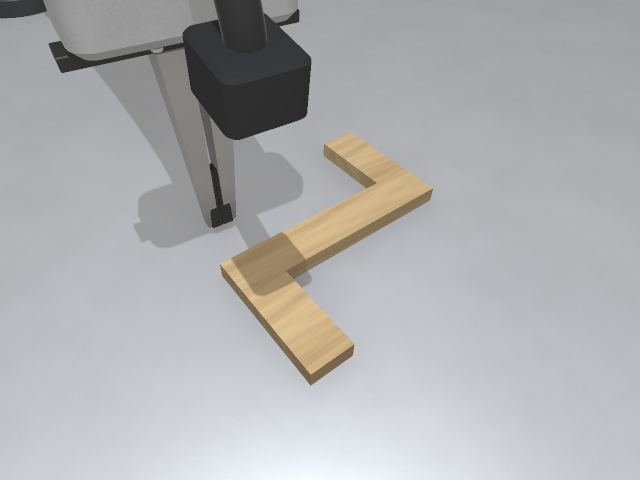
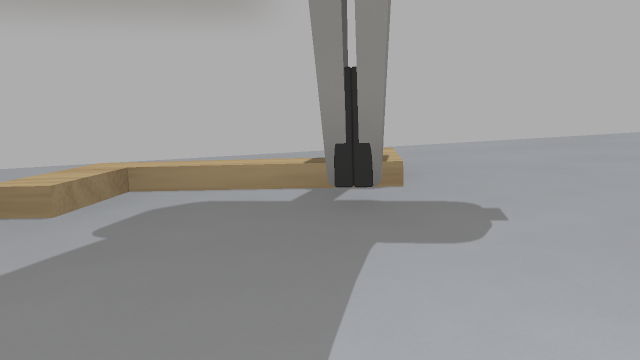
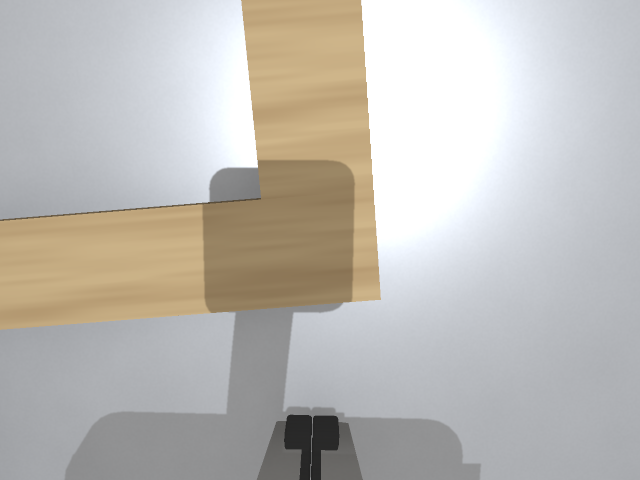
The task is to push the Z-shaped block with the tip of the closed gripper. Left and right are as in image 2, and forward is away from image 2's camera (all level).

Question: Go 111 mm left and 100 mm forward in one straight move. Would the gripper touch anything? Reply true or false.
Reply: true
